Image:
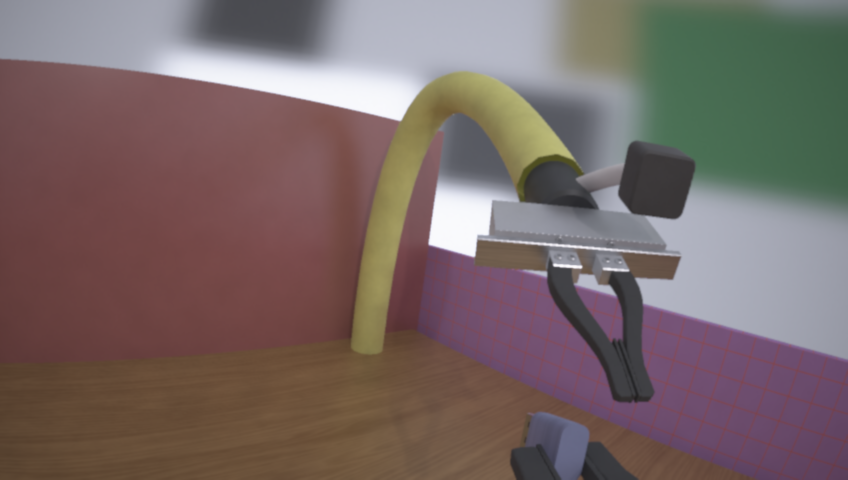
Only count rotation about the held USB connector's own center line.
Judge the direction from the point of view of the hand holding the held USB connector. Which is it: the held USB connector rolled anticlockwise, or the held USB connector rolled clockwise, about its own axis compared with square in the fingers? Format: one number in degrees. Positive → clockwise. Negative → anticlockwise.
+11

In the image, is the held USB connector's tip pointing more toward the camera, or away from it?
Away

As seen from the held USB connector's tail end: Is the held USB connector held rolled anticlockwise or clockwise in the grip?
Clockwise
